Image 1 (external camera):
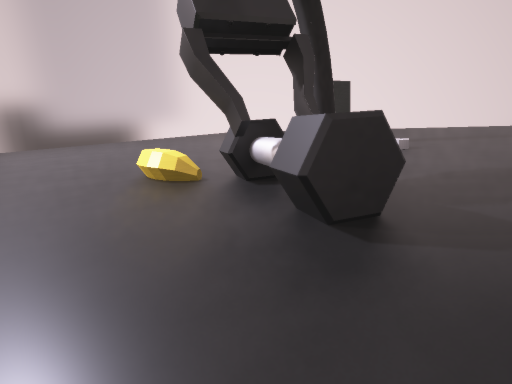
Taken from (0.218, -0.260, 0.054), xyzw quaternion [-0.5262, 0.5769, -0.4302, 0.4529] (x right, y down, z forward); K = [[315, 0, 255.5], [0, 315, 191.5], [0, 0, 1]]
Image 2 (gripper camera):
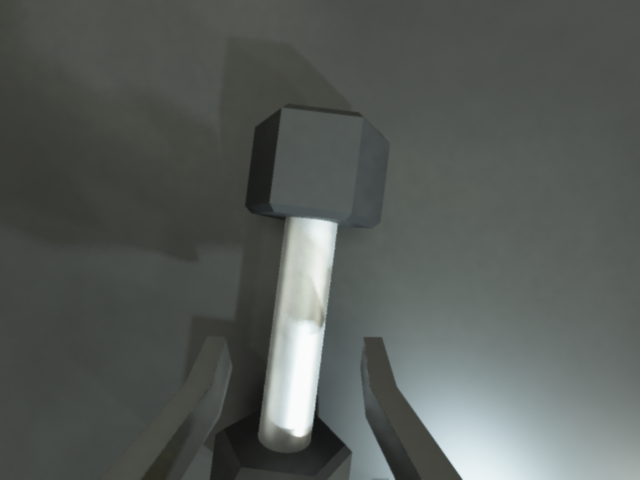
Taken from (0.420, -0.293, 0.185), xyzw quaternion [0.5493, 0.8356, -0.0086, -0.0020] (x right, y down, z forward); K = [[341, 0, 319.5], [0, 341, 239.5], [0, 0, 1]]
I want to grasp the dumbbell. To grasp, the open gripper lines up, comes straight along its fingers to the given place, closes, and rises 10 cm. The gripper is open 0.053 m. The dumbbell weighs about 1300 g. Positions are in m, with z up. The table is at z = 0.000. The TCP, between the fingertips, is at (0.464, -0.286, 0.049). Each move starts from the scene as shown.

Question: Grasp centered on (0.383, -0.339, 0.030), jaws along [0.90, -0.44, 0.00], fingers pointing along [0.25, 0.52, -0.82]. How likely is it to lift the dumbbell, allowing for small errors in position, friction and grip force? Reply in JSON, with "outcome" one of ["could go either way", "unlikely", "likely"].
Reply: {"outcome": "unlikely"}

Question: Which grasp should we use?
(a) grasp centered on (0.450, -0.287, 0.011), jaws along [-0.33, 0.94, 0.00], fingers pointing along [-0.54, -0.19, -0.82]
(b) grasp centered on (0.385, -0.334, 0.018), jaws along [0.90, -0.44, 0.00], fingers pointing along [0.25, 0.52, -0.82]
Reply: (a)

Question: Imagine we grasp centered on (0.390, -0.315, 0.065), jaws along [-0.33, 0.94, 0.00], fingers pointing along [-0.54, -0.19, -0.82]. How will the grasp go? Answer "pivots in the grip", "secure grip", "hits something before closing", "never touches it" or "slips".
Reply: never touches it

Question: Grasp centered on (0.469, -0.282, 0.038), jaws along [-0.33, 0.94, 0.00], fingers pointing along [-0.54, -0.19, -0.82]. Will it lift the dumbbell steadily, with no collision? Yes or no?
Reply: No

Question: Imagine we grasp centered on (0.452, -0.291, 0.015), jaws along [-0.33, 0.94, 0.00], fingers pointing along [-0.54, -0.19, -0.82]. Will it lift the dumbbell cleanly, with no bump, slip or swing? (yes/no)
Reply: yes
